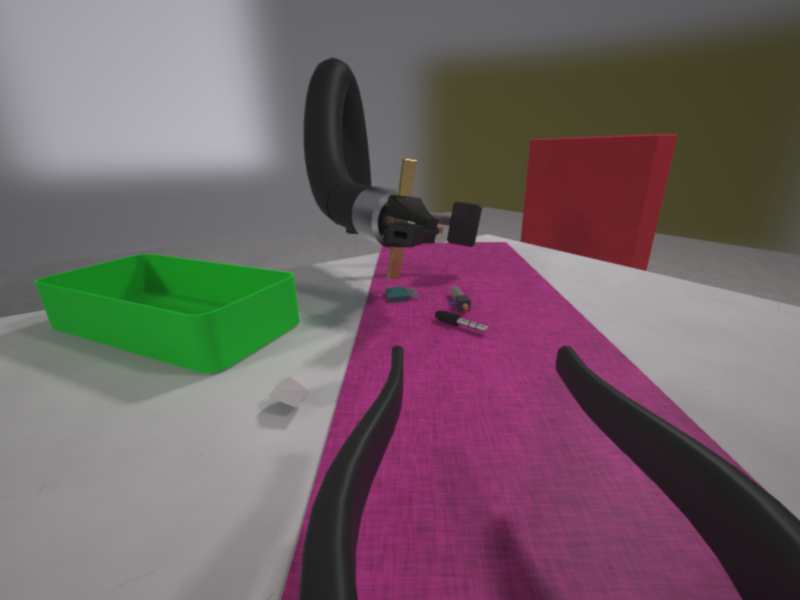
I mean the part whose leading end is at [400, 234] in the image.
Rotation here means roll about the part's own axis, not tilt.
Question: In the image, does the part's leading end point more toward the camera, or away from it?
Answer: toward
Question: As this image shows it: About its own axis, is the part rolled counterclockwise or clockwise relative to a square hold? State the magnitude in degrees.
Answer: 0.0°
